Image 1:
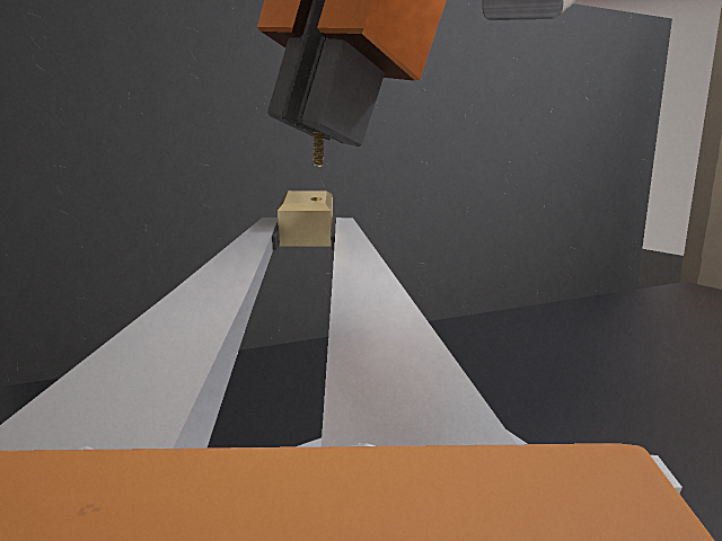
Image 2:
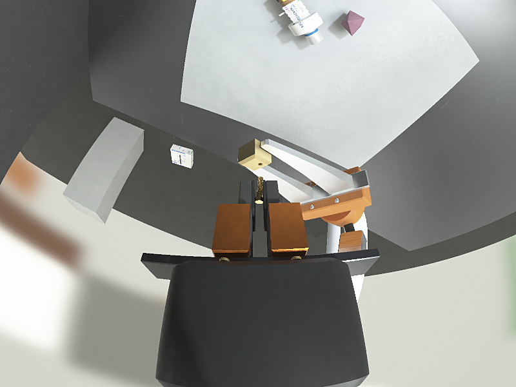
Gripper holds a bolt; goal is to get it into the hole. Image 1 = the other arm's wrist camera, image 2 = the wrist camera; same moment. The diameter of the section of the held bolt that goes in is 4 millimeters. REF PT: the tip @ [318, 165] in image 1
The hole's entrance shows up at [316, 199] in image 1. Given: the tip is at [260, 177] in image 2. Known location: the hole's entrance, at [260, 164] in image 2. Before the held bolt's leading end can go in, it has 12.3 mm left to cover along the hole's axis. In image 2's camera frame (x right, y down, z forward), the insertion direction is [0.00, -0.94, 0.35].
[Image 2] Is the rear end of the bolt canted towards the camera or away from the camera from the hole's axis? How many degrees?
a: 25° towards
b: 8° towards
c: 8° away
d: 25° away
b
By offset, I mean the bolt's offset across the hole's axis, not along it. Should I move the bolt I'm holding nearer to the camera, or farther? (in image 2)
I should move it farther.
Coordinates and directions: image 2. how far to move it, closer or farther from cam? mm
farther, 1.4 mm
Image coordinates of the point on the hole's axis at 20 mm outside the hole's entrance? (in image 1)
[314, 144]
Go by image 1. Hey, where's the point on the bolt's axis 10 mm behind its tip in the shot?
[318, 136]
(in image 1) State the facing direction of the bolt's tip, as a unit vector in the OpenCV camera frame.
[-0.06, 0.94, 0.33]
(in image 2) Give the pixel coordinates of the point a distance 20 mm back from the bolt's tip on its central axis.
[259, 201]
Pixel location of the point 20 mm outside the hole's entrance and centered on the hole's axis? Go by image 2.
[260, 187]
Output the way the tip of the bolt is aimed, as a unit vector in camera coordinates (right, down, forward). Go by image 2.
[0.06, -0.88, 0.47]
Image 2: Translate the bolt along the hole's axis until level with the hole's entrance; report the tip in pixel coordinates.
[260, 163]
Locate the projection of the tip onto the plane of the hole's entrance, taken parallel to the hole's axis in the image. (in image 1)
[319, 198]
